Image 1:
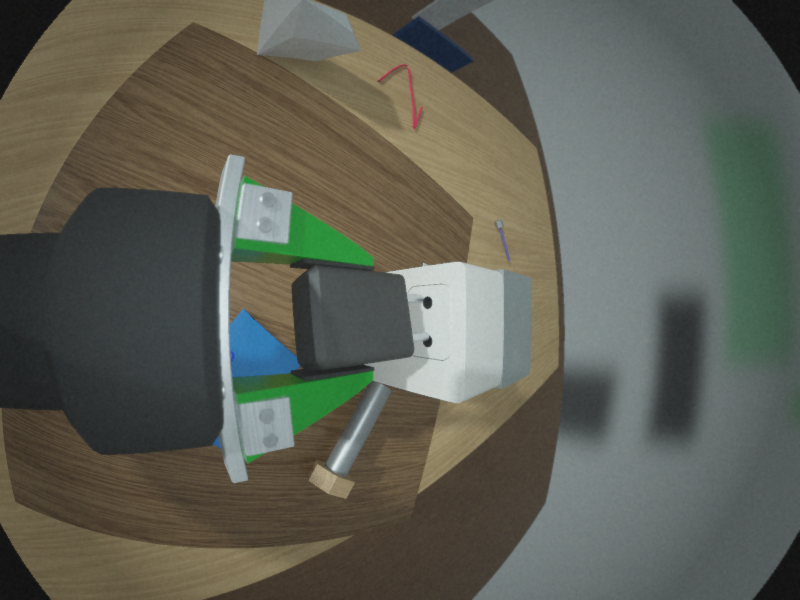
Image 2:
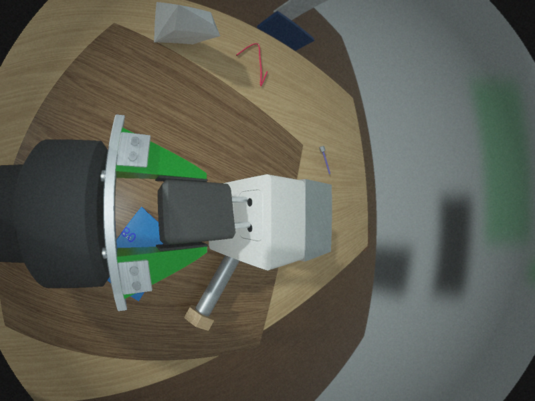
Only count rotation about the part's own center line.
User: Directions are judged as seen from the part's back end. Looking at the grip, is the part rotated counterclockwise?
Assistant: yes

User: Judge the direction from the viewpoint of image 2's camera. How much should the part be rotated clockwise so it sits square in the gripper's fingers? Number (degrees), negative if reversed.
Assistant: +11

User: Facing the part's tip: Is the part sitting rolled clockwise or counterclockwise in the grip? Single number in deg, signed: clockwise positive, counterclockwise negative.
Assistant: +11

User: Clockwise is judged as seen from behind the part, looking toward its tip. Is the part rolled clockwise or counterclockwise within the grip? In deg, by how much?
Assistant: 11 degrees counterclockwise
